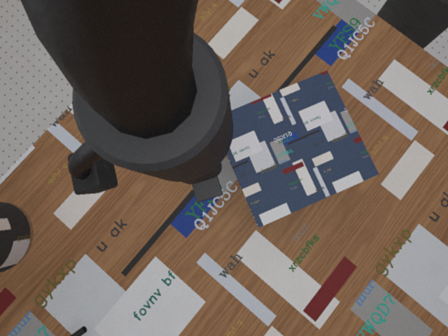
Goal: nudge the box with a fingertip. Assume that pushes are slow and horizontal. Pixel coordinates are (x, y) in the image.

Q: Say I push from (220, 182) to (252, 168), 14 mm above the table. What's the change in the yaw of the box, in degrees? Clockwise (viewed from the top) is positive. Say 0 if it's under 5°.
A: 0
